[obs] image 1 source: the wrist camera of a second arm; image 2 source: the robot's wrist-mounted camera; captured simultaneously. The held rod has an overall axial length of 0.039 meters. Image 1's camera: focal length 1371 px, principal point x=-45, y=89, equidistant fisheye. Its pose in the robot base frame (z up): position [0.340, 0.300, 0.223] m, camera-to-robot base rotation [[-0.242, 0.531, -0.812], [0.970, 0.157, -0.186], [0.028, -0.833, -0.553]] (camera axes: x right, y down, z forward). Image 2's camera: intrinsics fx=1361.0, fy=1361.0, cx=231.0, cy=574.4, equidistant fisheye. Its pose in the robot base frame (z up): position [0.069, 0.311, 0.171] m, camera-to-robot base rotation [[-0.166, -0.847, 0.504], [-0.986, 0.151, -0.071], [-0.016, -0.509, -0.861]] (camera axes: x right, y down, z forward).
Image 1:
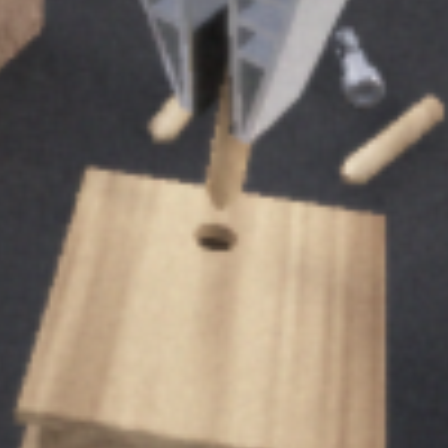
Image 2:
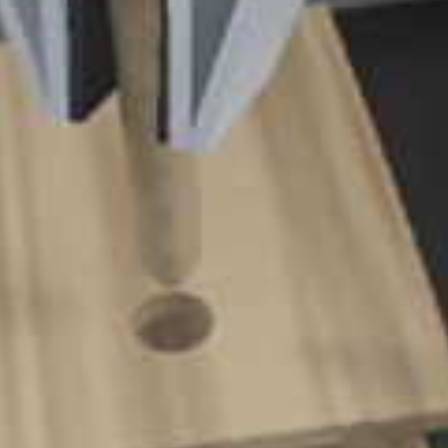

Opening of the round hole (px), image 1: x=215, y=237
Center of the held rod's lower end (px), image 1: x=220, y=206
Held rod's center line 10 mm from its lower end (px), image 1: x=228, y=159
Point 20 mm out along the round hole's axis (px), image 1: x=232, y=143
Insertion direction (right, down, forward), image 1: [-0.03, 0.83, 0.55]
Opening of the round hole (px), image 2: x=173, y=321
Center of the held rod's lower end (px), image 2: x=171, y=280
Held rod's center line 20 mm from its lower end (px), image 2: x=158, y=109
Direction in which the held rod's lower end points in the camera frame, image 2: [0.02, 0.51, 0.86]
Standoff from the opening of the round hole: 6.3 mm
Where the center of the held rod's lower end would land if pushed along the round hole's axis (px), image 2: x=174, y=326
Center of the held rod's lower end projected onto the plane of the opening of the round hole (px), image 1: x=215, y=235
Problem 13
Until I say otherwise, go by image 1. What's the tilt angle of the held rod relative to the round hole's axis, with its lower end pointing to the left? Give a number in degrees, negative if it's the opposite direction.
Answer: +0.1
